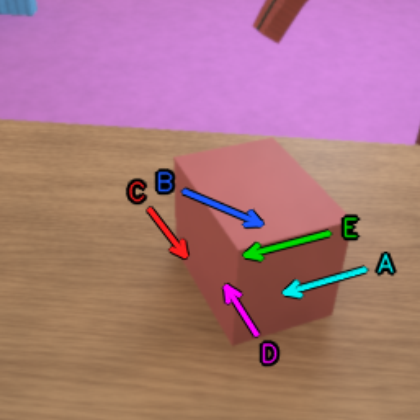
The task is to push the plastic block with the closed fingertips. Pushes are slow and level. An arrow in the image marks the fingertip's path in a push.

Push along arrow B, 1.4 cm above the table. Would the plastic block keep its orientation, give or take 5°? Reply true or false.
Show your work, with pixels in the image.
The push goes from (184, 191) to (260, 223).
In the image, it goes mostly right.
The center of mass is at (253, 236). Projected to the push's height, it's at (251, 261).
The push's line passes above the center of mass.
Pushing right, above the center of mass, turns it clockwise.
Answer: false
